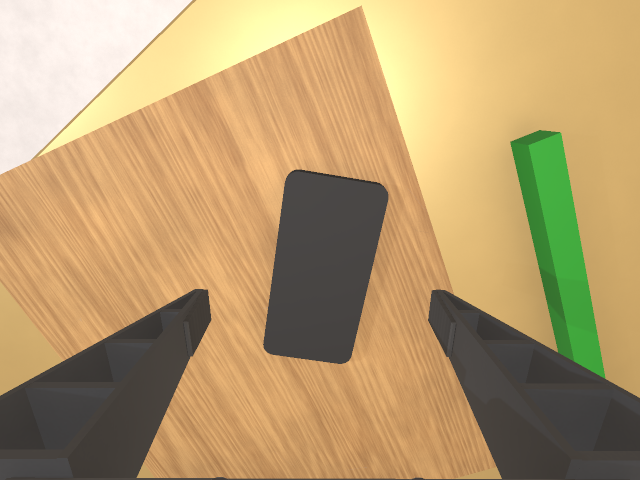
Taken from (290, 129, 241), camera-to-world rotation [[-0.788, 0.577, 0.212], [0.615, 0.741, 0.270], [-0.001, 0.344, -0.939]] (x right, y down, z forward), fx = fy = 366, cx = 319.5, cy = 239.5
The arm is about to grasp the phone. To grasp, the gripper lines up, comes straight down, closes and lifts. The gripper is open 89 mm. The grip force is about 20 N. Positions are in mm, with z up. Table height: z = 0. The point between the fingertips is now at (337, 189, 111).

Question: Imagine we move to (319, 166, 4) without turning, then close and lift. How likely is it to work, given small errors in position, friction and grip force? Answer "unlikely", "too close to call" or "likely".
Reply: too close to call

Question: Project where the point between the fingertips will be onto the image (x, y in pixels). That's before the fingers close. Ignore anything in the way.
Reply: (321, 182)

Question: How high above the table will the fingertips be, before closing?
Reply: 4 mm

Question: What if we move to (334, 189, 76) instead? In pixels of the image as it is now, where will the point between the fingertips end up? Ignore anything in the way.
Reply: (324, 265)

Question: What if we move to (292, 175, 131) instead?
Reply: (403, 231)
